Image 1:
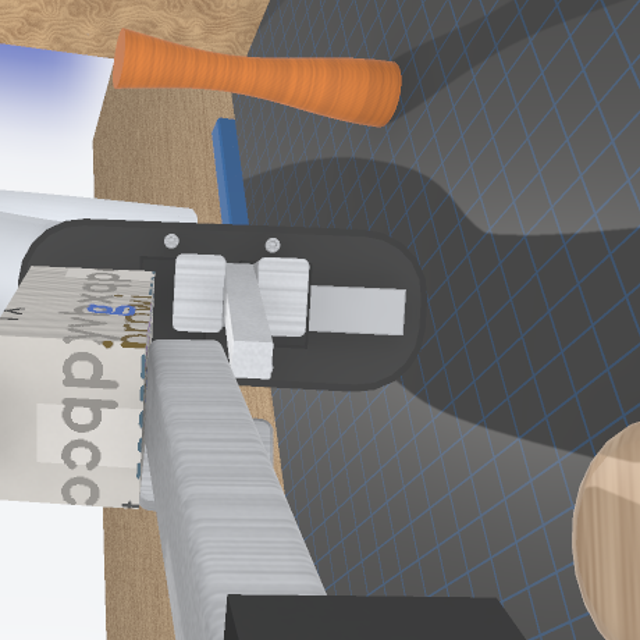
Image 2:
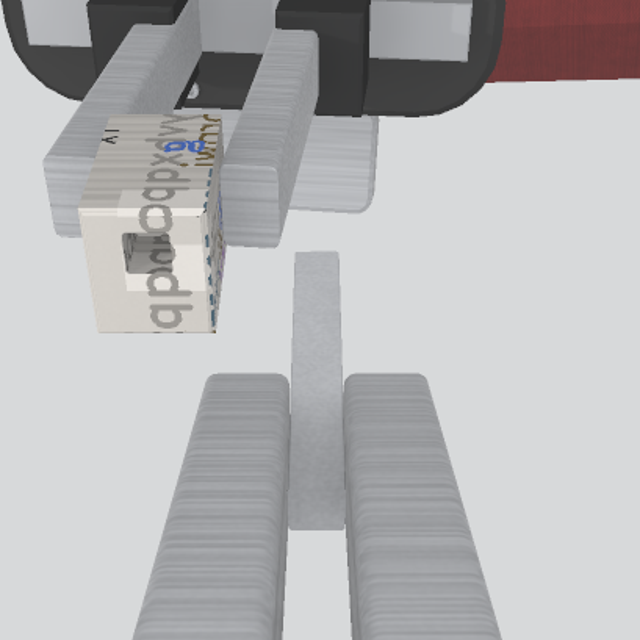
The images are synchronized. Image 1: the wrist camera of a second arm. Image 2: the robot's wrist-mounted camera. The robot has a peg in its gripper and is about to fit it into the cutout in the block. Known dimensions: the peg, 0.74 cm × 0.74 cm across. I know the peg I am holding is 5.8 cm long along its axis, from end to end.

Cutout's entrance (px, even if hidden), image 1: (92, 359)
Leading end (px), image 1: (252, 360)
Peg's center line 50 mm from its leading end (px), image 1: (238, 286)
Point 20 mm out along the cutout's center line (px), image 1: (101, 326)
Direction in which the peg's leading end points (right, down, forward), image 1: [-0.10, 0.35, -0.93]
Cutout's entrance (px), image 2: (147, 254)
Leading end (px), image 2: (316, 270)
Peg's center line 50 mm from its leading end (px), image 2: (316, 469)
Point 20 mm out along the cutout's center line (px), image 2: (132, 318)
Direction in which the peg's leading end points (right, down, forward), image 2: [0.00, -0.64, 0.77]
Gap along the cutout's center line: 7 mm
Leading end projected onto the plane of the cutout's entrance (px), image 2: (316, 248)
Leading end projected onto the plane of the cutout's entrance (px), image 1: (254, 373)
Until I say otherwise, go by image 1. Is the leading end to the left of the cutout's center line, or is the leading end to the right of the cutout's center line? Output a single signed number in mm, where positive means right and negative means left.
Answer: 30
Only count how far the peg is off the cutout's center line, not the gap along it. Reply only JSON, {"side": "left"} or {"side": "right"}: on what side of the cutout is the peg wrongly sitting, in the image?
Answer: {"side": "right"}
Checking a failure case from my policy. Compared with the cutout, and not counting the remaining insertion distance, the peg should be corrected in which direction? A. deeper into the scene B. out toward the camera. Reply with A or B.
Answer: B
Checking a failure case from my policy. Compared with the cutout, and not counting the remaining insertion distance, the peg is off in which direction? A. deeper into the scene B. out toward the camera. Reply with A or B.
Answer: A
